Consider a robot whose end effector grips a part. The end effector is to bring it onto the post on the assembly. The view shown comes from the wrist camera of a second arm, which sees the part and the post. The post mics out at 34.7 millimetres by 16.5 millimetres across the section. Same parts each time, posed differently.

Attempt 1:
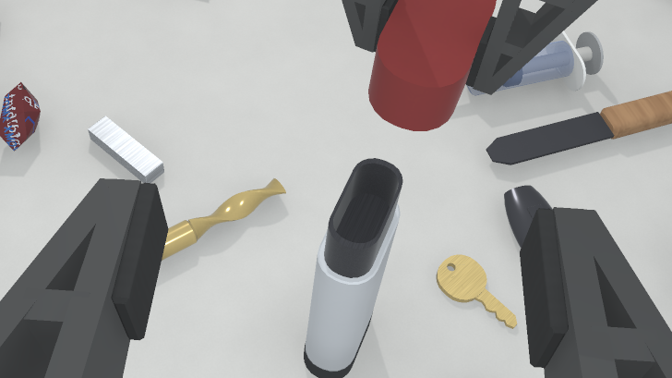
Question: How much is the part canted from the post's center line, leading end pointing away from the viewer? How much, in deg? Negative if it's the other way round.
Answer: 2
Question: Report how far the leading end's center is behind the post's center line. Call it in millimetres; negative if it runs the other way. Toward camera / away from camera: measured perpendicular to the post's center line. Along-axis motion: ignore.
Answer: -1.5
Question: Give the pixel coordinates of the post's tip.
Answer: (366, 201)

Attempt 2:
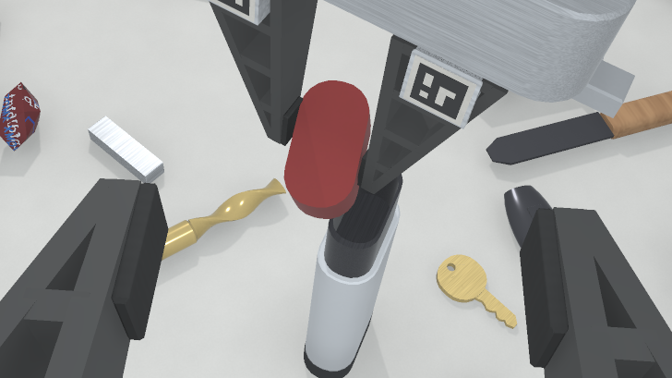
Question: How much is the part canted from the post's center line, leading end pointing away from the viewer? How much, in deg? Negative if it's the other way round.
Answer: 21
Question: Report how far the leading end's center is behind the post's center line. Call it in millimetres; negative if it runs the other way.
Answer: 9.2
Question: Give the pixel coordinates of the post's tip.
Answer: (366, 201)

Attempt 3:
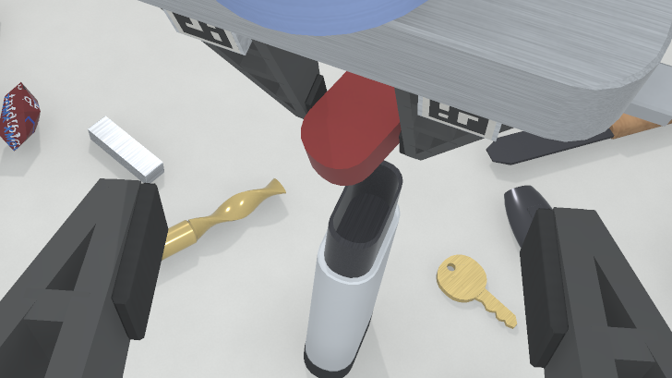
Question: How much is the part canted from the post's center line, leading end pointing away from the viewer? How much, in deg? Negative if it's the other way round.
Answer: 19
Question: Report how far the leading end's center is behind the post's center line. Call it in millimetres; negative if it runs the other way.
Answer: 7.0
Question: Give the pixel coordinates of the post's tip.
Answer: (366, 201)

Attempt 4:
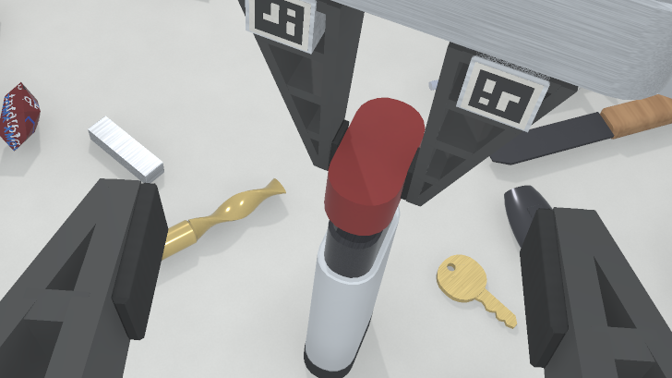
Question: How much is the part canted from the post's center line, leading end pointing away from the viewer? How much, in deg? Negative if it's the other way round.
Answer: 0
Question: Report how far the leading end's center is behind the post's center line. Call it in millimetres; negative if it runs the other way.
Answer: 0.0
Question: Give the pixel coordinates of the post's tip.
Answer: (366, 201)

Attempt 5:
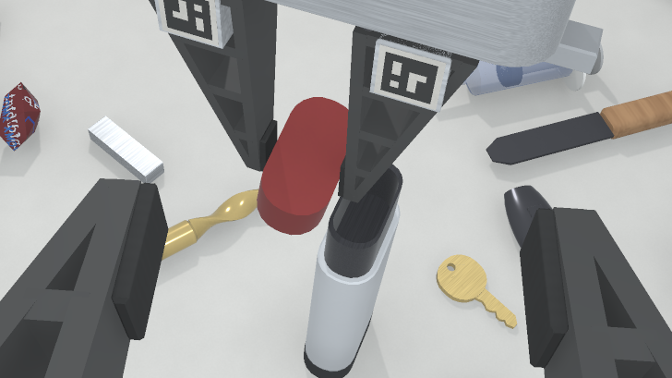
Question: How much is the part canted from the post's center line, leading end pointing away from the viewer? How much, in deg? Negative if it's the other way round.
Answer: 9
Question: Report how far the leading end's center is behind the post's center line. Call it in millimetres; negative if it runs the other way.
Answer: 1.4
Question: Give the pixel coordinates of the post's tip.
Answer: (366, 201)

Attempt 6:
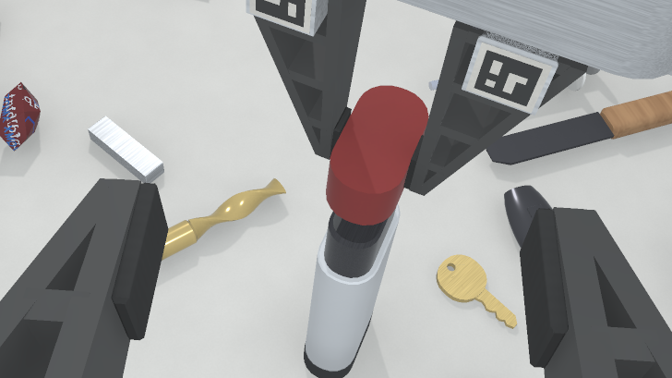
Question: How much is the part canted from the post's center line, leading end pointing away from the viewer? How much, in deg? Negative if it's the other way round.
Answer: 0
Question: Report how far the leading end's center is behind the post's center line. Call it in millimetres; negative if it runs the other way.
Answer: 0.3
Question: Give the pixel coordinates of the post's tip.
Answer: (366, 201)

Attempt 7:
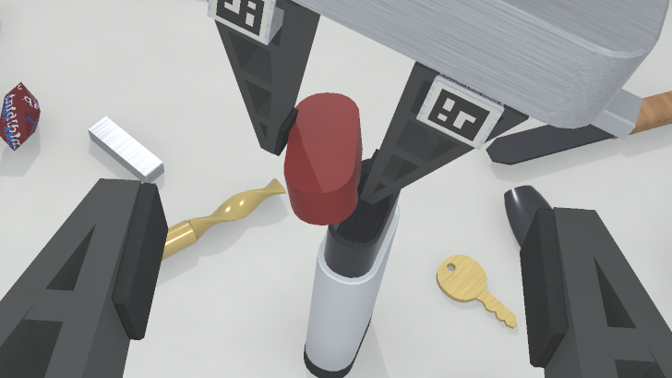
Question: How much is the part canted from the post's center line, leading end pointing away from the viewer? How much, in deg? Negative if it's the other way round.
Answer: -2
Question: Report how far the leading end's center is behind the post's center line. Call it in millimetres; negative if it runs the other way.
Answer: 6.2
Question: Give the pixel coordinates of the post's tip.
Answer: (366, 201)

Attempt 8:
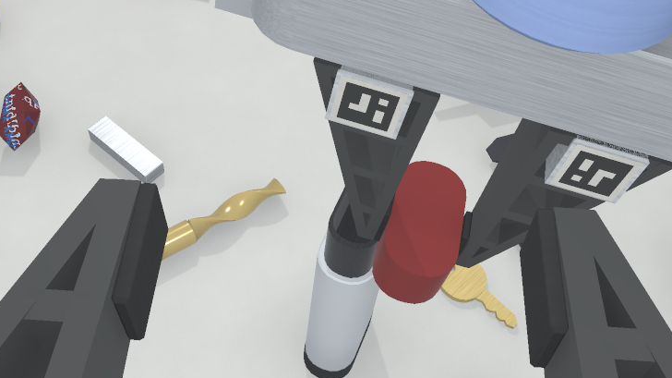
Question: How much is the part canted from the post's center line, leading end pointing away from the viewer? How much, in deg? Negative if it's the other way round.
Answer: -3
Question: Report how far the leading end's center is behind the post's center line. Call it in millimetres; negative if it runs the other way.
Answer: -12.3
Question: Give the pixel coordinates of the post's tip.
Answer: (366, 201)
